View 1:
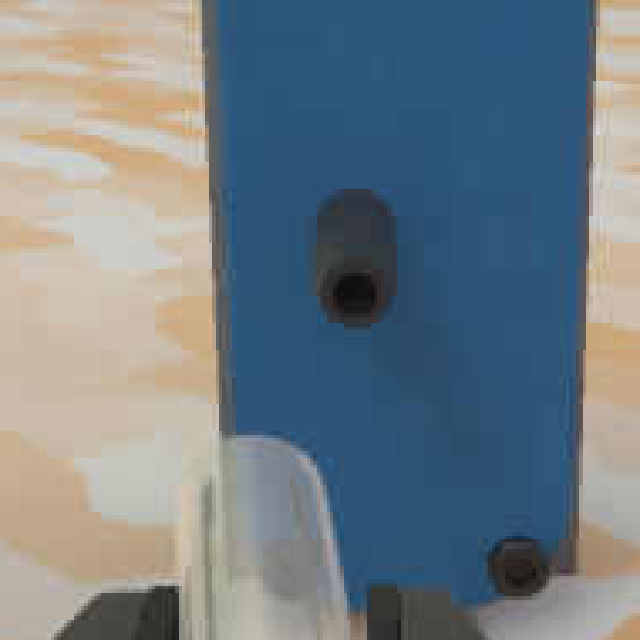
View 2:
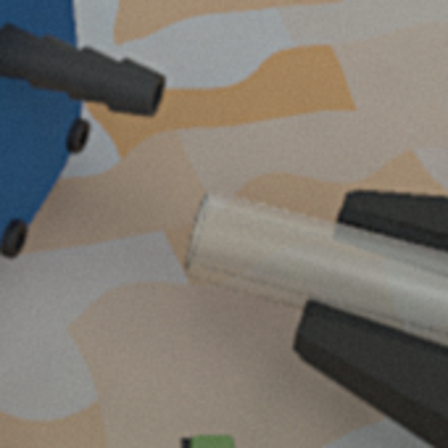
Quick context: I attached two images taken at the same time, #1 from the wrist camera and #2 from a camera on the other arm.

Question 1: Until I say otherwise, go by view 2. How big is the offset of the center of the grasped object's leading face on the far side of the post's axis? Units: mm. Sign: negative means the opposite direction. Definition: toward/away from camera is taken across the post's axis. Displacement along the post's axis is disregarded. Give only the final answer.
7

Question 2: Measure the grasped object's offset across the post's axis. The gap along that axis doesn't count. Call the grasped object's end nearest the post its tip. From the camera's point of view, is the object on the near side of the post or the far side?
The far side.

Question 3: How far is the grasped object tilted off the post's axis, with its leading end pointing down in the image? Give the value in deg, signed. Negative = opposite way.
2.9

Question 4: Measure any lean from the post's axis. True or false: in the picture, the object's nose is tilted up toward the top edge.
False

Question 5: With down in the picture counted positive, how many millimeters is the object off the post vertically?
16 mm

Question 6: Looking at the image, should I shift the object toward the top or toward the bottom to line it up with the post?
Shift it toward the top of the image.

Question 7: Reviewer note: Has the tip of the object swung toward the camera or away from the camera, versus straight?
The tip has swung 5.3° toward the camera.

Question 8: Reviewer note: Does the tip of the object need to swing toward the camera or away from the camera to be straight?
The tip needs to swing 5.3° away from the camera.

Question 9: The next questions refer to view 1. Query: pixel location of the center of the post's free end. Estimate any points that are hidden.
(355,294)

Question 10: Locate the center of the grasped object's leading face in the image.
(251,501)

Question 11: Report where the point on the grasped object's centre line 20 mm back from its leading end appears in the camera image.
(263,618)

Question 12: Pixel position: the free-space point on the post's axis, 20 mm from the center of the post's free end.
(355,368)

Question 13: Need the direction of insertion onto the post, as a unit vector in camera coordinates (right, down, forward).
[0.00, -0.36, 0.93]

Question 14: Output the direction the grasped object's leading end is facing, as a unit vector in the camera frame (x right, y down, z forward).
[-0.09, -0.40, 0.91]

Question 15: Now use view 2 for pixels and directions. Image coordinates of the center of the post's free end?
(157,96)

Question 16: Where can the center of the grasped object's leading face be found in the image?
(196,232)

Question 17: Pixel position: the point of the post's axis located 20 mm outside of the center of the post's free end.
(300,139)

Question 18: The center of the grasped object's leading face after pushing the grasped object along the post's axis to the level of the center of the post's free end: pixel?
(133,211)

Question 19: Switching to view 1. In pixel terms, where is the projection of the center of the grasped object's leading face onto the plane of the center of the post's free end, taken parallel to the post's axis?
(257,460)
